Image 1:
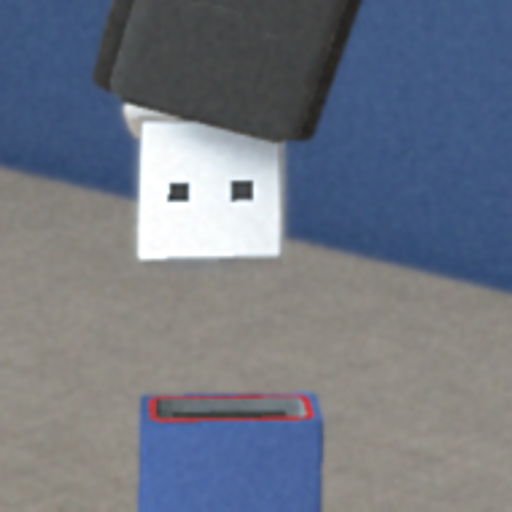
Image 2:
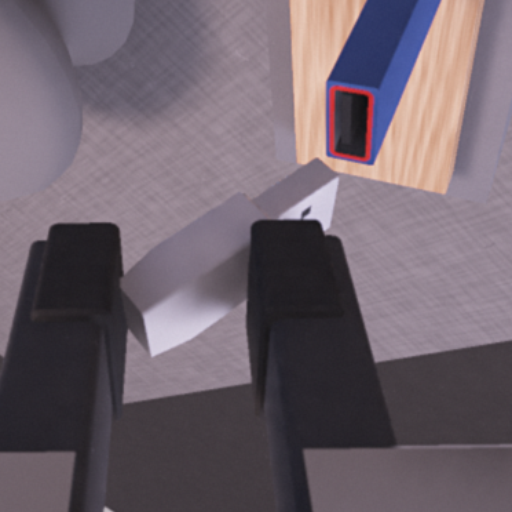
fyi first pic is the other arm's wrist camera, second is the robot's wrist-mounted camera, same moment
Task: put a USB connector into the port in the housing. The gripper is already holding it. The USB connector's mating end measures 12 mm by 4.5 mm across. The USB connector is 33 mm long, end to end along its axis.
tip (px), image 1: (211, 265)
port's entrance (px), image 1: (230, 408)
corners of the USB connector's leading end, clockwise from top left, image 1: (137, 260), (281, 257), (284, 270), (143, 273)
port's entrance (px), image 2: (350, 124)
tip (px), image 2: (324, 192)
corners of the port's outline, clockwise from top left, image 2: (334, 88), (369, 94), (365, 158), (333, 152)
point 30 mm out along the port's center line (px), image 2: (278, 283)
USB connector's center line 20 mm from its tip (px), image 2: (211, 268)
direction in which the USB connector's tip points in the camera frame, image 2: [0.80, -0.53, 0.28]
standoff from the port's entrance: 12.2 mm
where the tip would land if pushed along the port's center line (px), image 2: (350, 134)
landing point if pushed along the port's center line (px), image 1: (209, 408)
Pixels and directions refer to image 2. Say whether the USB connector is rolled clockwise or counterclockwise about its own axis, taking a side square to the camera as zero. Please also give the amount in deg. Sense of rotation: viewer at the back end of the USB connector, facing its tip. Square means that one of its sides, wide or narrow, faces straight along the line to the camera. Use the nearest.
26 degrees counterclockwise
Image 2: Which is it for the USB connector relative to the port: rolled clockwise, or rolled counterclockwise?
clockwise
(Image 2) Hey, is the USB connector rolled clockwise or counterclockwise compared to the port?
clockwise
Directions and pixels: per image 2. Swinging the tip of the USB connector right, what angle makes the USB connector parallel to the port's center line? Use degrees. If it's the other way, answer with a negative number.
-28
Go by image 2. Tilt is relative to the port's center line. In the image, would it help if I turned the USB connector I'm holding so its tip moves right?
No
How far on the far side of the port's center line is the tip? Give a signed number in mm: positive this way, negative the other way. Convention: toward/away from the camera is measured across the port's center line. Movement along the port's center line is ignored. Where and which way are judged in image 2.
1.7
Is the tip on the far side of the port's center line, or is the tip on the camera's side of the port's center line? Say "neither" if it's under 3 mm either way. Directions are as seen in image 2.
neither
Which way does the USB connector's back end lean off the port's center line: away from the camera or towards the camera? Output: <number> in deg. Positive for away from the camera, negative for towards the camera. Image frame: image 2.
8
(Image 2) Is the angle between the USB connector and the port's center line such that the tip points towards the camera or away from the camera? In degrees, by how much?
8 degrees towards
